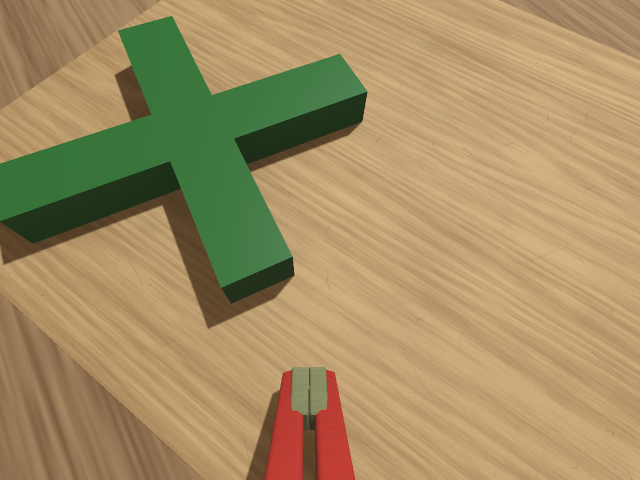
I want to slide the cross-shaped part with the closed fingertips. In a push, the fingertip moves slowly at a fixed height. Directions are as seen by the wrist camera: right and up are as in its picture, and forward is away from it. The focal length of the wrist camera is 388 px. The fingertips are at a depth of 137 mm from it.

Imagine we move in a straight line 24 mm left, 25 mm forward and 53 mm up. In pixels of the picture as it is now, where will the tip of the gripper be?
(252, 225)

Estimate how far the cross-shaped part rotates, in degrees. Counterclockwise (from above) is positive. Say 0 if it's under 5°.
0

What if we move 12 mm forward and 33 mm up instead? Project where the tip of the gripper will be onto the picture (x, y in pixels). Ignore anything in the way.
(309, 278)

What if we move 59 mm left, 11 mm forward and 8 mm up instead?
(155, 344)

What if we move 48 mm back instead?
(302, 447)
